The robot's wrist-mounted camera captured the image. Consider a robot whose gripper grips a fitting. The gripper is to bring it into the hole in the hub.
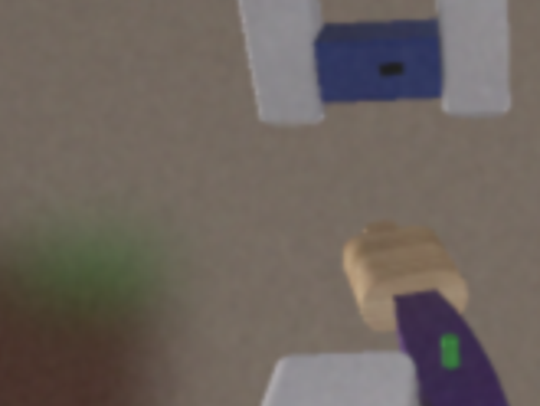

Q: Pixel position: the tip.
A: (377, 224)
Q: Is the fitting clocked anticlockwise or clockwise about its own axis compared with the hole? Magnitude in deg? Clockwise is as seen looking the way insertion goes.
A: Hard to tell from this view: probably between 14° clockwise and 23° anticlockwise. I'd look again from closer, or from another side.
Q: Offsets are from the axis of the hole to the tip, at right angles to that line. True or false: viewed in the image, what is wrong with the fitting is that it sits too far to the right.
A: True
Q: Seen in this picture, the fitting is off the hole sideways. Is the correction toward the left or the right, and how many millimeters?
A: Toward the left, 3.1 mm
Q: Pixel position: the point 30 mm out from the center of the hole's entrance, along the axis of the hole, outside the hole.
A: (377, 121)
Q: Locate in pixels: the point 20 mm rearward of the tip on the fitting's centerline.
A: (413, 297)
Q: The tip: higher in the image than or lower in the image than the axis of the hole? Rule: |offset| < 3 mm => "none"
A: none
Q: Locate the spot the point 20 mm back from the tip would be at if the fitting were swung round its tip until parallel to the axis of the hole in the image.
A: (362, 299)
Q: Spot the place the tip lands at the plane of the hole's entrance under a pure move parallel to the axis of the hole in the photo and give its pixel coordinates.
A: (409, 73)
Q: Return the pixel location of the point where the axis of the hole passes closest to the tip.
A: (351, 219)
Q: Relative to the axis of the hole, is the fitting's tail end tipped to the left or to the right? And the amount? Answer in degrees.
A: Right, 15°
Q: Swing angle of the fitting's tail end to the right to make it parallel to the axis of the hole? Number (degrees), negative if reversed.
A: -15
